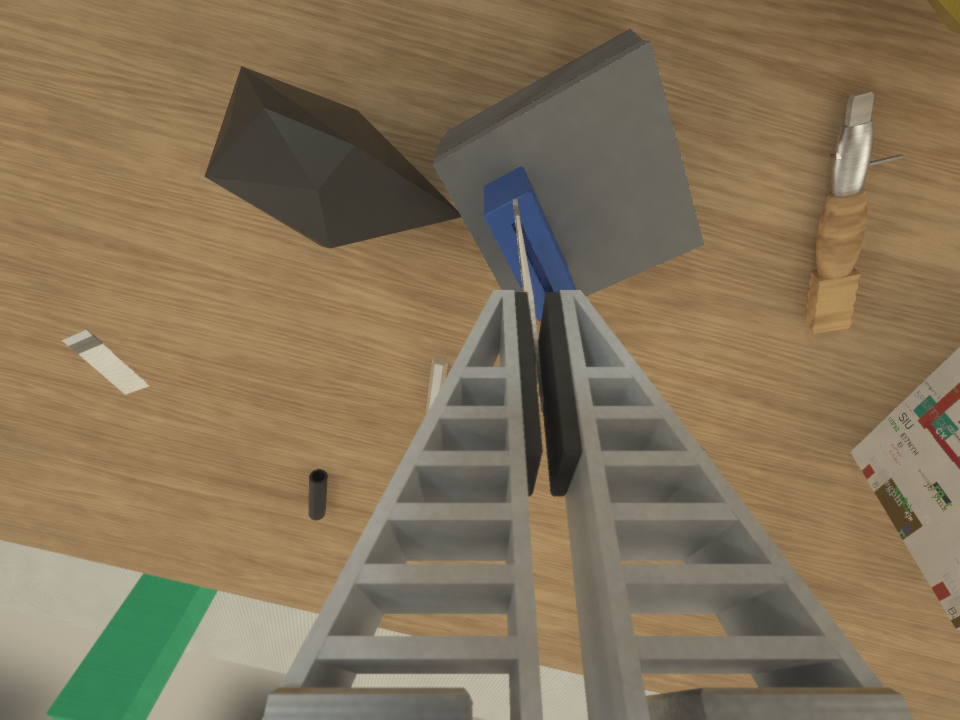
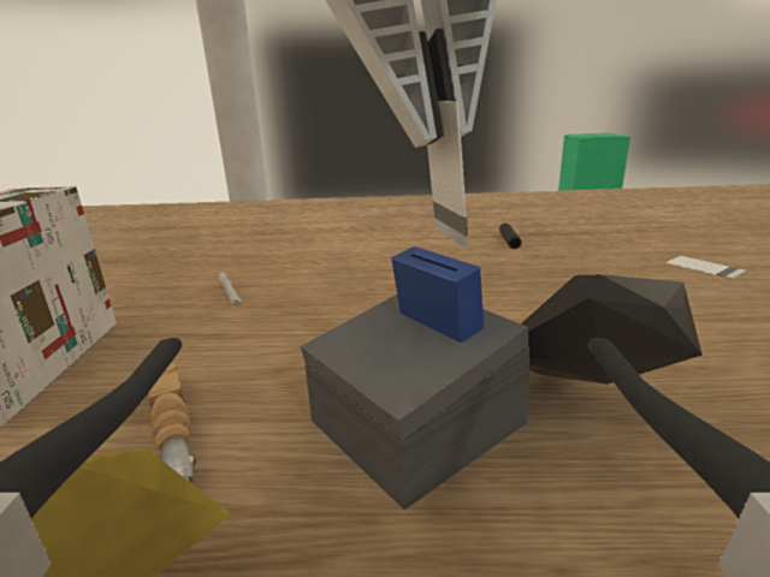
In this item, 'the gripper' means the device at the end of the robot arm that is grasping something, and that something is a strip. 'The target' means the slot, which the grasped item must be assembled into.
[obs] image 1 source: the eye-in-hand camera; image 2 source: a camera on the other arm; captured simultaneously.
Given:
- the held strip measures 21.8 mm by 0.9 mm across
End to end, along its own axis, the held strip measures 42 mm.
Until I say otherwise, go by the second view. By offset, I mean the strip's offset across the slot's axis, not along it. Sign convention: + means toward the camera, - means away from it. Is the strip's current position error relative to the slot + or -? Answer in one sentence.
The error is +.
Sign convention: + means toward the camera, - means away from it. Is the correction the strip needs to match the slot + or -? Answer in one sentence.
The correction is -.
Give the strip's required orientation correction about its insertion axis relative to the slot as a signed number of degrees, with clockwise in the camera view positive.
-19°
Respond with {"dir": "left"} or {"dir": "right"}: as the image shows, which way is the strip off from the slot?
{"dir": "right"}
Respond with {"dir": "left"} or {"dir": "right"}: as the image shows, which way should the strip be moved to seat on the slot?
{"dir": "left"}
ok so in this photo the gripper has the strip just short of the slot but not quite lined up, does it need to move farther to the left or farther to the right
farther to the left
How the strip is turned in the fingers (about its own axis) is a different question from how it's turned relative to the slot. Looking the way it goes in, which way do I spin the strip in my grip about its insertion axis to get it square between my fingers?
Clockwise
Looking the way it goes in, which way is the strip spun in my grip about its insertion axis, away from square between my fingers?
Counterclockwise
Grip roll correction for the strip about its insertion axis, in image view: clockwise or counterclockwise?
clockwise
